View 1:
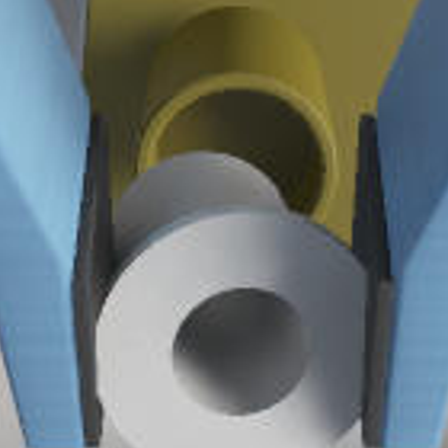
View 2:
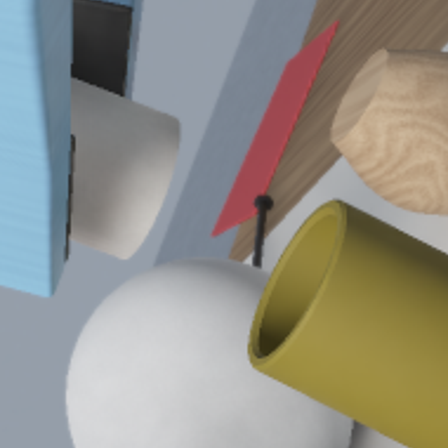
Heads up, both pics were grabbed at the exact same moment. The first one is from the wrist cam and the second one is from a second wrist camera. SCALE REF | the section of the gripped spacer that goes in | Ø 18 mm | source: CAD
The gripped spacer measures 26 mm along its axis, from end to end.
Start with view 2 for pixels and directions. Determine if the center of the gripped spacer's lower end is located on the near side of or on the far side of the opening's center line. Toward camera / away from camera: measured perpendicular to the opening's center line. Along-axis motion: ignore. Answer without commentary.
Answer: Far side

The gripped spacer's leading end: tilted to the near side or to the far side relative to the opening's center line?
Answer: Far side

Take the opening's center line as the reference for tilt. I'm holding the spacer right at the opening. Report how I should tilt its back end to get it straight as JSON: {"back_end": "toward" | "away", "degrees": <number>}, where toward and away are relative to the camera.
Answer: {"back_end": "away", "degrees": 6.2}

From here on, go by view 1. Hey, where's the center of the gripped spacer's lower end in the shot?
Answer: (199,241)

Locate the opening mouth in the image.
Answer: (235,172)

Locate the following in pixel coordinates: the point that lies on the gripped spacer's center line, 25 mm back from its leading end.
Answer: (239,347)

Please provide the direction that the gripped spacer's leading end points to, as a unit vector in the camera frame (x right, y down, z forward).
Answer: [-0.15, -0.38, 0.91]

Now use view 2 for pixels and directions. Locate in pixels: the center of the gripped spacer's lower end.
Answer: (148,187)

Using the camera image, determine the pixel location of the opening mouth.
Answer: (292,282)

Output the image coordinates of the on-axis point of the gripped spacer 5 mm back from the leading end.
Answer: (109,173)

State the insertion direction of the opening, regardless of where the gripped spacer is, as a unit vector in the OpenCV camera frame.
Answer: [0.89, 0.45, -0.01]

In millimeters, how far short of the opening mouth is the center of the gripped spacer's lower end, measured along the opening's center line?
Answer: 19.6 mm

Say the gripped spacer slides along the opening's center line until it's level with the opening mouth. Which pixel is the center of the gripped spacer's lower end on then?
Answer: (295,262)

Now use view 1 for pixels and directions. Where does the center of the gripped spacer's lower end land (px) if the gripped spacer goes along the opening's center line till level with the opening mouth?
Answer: (203,176)
